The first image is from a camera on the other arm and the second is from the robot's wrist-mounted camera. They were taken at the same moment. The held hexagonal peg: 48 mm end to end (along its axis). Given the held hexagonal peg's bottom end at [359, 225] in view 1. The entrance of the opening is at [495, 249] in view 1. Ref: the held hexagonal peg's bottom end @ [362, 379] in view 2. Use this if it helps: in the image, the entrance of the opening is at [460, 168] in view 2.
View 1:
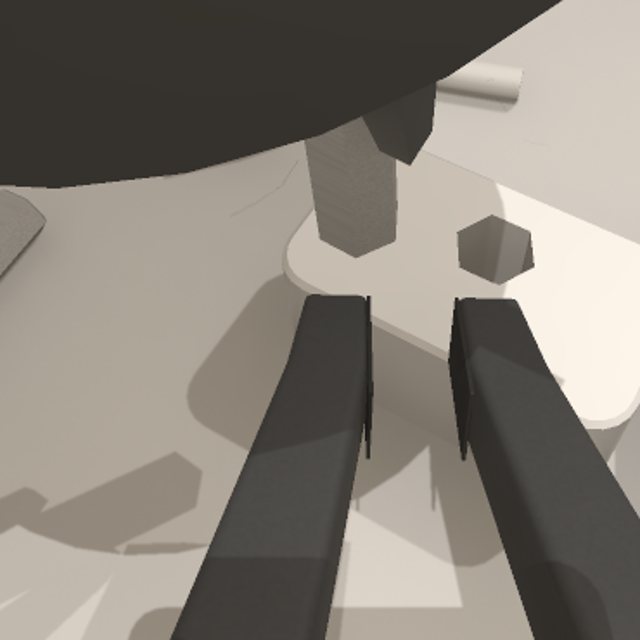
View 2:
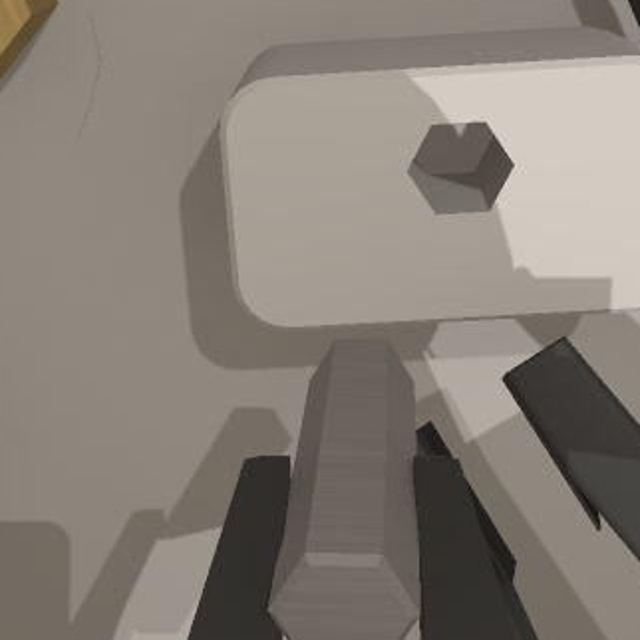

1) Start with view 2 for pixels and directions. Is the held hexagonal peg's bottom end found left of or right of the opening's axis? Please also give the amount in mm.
18 mm left
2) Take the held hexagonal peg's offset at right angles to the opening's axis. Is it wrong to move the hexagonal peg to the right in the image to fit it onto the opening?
No
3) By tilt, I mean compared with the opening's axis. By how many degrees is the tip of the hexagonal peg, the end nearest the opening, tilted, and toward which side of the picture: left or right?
2° to the right
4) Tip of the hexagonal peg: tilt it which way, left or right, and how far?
2° to the left
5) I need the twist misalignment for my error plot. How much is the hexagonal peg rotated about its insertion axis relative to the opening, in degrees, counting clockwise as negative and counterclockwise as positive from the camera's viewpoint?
-4°
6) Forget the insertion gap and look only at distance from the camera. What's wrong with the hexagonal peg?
Too far from the camera.
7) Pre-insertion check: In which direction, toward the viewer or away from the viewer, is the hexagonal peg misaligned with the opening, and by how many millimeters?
Away from the viewer, 20 mm
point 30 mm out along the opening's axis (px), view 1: [513, 146]
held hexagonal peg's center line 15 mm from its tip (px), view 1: [353, 165]
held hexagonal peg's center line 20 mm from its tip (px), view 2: [356, 456]
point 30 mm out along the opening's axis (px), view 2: [483, 231]
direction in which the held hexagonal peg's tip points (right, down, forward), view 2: [0.04, -0.20, 0.98]
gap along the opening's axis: 23 mm
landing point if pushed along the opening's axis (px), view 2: [361, 311]
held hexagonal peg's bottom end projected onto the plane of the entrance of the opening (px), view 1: [362, 299]
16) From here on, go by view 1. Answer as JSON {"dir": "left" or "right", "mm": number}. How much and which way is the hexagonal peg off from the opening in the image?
{"dir": "left", "mm": 24}
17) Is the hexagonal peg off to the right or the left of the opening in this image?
The left
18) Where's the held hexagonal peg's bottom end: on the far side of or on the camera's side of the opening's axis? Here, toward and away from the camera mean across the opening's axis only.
camera's side
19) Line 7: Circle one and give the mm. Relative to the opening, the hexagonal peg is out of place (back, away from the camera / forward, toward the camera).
Forward, toward the camera, 13 mm
